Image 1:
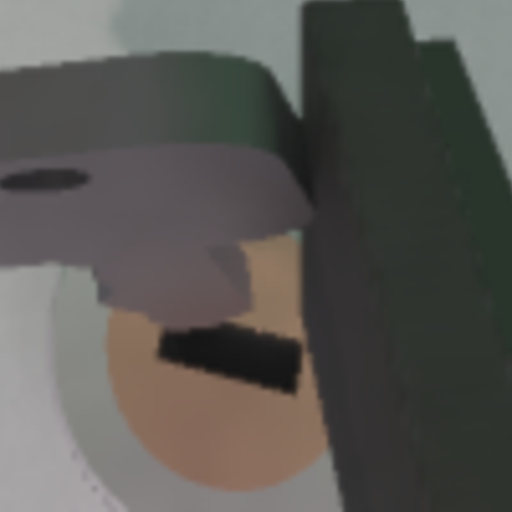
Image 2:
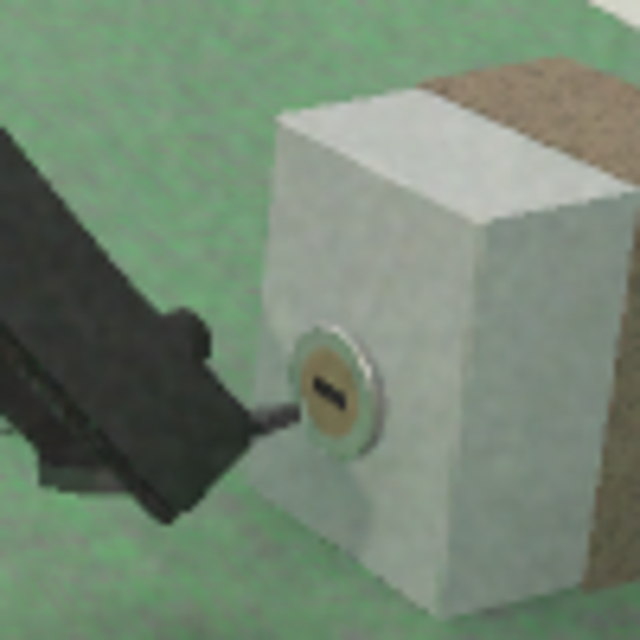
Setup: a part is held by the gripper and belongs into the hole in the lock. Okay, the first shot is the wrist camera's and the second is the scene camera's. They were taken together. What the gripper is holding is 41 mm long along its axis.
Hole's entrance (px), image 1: [230, 350]
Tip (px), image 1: [189, 301]
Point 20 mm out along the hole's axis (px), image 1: [216, 287]
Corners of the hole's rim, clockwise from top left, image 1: [165, 305], [305, 341], [296, 397], [155, 359]
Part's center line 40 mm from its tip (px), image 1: [23, 117]
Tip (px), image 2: [294, 412]
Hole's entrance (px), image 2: [329, 392]
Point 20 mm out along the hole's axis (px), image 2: [210, 418]
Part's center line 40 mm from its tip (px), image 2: [70, 479]
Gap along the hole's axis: 7.3 mm
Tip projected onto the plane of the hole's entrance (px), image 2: [337, 403]
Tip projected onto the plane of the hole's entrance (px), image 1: [195, 324]

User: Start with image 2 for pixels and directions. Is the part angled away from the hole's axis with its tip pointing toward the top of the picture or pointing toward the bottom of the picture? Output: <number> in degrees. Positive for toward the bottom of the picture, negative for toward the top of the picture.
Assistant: -3

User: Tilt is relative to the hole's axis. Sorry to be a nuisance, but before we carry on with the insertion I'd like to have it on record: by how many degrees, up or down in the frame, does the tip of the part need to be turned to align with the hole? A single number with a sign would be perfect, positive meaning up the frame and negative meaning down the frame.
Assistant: -3°

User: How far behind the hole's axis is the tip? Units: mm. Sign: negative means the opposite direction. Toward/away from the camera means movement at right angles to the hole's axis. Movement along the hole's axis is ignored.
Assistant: -1.4

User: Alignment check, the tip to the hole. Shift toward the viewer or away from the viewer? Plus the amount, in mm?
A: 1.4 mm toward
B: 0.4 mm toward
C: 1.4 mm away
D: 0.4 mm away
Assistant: C

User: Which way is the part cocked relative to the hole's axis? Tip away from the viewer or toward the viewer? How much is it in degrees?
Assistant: Away, 6°

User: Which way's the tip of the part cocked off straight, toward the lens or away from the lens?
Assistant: Away

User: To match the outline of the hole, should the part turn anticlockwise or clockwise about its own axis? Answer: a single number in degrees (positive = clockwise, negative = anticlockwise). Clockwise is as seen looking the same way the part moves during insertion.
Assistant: 18

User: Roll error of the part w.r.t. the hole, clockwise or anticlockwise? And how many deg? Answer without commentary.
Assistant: Anticlockwise, 18°

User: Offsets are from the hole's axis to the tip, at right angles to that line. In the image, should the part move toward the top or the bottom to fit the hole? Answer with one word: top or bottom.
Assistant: top

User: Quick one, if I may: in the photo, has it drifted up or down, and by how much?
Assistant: Down, 1.8 mm

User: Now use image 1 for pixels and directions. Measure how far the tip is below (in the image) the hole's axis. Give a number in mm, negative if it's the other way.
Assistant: -1.3
